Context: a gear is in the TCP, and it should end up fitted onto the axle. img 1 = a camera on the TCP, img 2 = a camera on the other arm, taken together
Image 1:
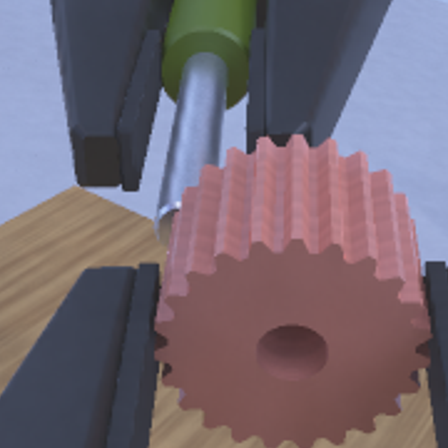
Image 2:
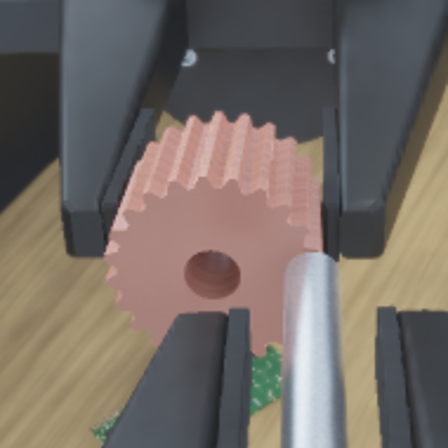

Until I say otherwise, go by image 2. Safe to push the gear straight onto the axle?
No. Tilt the gear's back end 3.2° nearer to the camera, pivoting on its leading end. Move the gear 12 mm to the right and 2 mm nearer to the camera. Then guide it straight on.

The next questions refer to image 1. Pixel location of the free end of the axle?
[183, 229]

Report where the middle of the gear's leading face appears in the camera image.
[293, 240]

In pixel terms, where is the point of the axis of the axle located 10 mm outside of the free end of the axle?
[176, 278]

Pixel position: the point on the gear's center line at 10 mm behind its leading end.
[292, 294]

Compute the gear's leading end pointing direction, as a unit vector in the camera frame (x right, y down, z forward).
[0.01, -0.48, 0.88]

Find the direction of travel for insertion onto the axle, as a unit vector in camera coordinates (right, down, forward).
[-0.01, -0.43, 0.90]

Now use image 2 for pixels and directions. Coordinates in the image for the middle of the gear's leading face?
[212, 275]

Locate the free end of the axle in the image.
[312, 272]

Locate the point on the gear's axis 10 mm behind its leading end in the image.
[219, 235]

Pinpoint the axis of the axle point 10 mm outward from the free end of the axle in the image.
[311, 228]

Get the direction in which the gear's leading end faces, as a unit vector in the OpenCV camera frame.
[0.00, 0.43, -0.90]

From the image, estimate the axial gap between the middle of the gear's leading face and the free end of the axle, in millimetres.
1

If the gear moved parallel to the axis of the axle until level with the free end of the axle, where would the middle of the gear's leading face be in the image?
[211, 279]

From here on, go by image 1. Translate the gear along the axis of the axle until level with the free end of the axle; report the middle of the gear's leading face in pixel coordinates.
[293, 236]

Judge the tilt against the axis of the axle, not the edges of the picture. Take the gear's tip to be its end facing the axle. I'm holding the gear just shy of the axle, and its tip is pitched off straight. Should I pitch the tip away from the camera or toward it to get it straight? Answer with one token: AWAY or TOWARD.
AWAY

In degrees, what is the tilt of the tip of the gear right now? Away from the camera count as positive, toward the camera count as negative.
-3.4°
